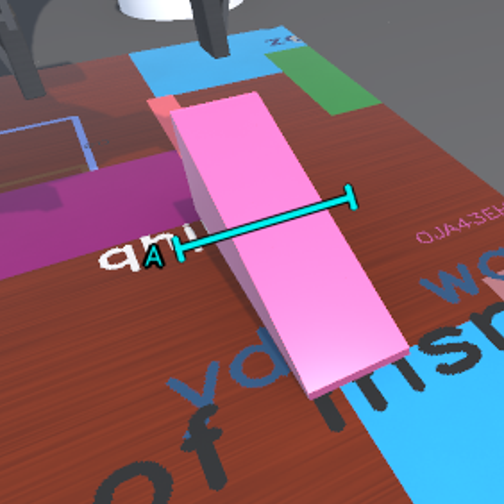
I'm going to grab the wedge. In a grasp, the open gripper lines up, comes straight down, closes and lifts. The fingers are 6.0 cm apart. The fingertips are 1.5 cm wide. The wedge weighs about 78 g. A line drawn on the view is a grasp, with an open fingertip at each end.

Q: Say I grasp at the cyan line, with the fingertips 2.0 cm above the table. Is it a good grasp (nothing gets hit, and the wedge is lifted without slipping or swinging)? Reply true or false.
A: true
